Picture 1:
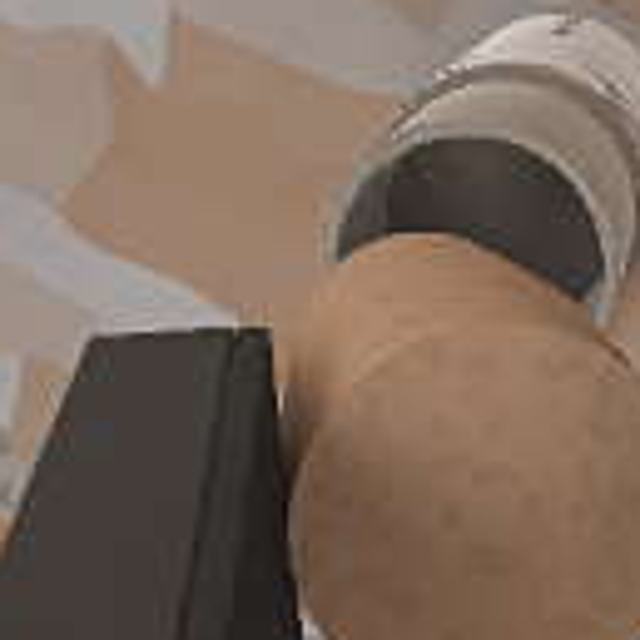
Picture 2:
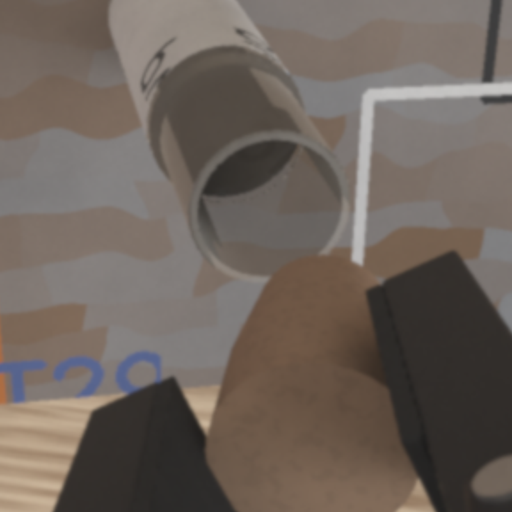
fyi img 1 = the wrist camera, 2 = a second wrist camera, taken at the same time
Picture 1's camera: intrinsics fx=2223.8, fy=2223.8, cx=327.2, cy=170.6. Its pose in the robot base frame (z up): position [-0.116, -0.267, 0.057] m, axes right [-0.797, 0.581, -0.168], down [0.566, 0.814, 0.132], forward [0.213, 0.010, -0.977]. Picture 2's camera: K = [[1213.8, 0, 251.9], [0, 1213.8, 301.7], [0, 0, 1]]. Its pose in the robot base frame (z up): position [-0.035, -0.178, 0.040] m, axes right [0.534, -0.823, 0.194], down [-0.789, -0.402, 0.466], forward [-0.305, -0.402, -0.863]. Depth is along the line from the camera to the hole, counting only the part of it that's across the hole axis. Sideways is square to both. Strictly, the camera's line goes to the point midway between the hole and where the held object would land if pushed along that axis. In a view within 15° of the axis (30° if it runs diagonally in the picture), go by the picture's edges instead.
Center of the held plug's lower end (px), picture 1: (418, 351)
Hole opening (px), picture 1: (468, 269)
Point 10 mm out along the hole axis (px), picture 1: (455, 290)
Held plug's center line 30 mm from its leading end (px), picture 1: (489, 510)
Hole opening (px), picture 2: (270, 209)
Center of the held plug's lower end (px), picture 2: (323, 314)
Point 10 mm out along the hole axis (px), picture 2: (284, 236)
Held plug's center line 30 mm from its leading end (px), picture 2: (313, 444)
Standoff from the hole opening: 34.3 mm
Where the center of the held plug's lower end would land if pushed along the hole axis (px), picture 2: (270, 210)
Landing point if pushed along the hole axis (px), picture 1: (469, 267)
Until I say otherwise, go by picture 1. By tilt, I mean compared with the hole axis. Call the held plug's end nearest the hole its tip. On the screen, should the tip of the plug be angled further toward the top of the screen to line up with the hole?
No
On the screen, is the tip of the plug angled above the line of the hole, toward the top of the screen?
Yes
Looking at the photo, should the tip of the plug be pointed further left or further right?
It should be pointed further right.
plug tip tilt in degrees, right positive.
-15
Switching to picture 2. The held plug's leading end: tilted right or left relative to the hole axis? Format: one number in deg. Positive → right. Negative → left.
15
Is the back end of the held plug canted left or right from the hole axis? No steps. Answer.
Left
